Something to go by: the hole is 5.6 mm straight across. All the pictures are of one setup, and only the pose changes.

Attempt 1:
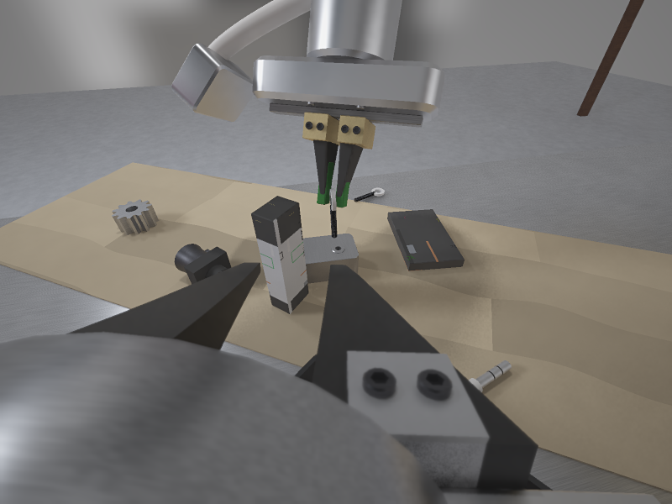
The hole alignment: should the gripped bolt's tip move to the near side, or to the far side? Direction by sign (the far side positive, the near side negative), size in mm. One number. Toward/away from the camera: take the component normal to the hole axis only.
+3
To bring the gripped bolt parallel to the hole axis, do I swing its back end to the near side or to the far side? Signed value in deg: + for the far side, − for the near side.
+2.5
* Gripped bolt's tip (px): (334, 236)
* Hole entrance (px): (338, 248)

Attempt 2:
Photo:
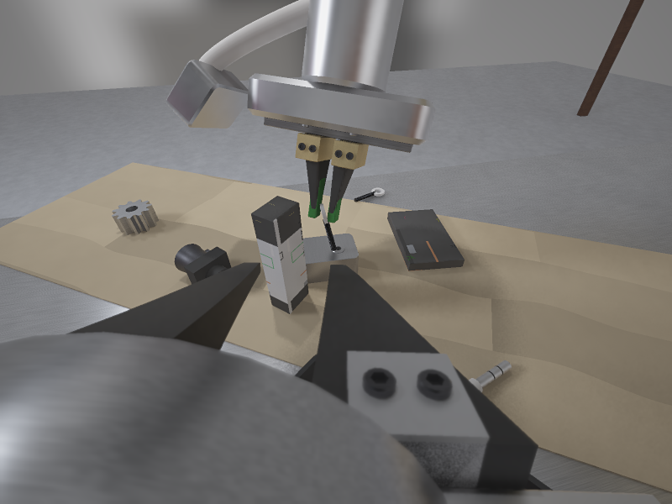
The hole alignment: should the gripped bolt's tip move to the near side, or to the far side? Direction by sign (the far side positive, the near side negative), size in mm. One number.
+3
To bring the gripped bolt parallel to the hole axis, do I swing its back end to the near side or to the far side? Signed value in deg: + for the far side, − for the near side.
-4.5
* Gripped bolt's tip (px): (333, 249)
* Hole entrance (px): (338, 248)

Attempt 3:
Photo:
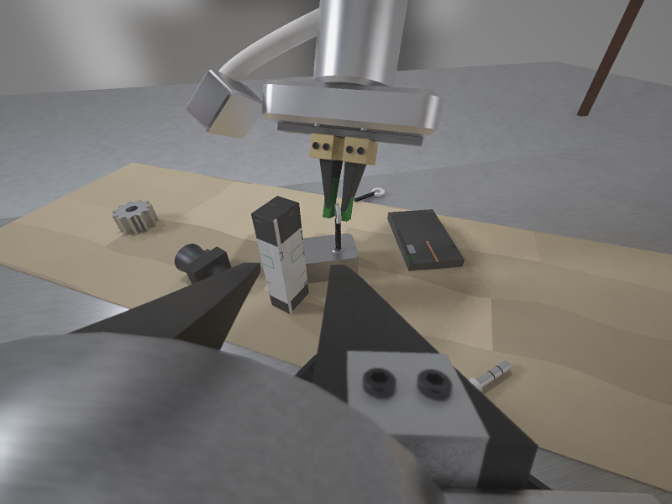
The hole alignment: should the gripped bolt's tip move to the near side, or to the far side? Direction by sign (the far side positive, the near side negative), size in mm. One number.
0
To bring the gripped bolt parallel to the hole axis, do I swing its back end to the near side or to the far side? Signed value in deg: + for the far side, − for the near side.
0.0
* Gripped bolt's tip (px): (338, 248)
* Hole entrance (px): (338, 248)

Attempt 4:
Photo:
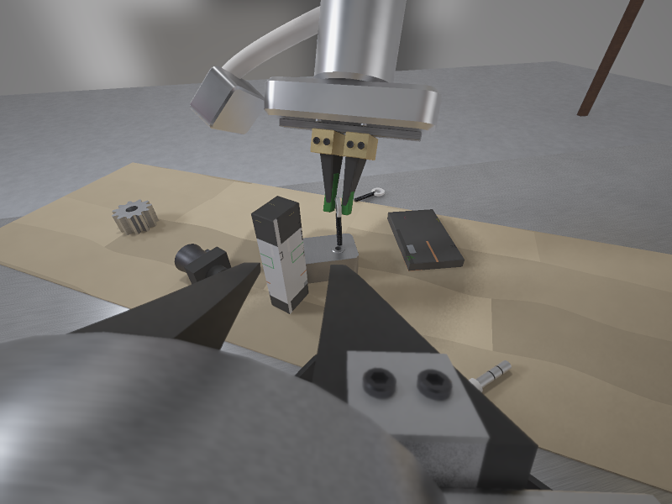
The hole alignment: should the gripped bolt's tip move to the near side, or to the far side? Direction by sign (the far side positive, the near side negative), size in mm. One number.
-4
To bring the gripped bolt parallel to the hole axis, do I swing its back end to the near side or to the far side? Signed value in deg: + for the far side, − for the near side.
-7.0
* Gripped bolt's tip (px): (339, 244)
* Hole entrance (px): (338, 248)

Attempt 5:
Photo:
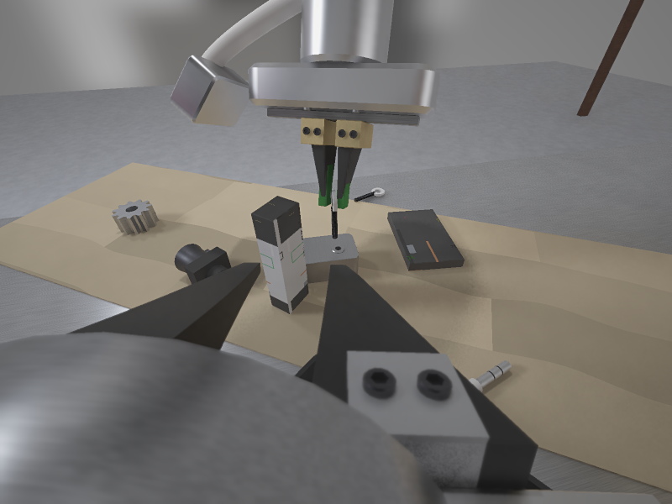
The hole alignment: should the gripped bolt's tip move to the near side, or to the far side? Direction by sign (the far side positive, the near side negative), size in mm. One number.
0
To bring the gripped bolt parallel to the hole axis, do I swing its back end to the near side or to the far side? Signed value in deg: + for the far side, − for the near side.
+0.8
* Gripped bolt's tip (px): (334, 237)
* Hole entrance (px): (338, 248)

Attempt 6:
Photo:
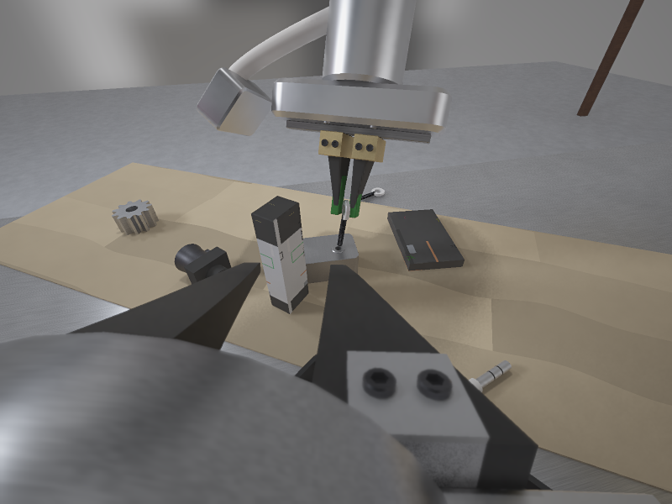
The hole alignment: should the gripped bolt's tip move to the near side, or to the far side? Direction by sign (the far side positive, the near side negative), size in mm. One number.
-4
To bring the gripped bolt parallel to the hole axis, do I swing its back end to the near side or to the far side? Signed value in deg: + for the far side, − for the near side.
-0.2
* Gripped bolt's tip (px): (339, 244)
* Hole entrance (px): (338, 248)
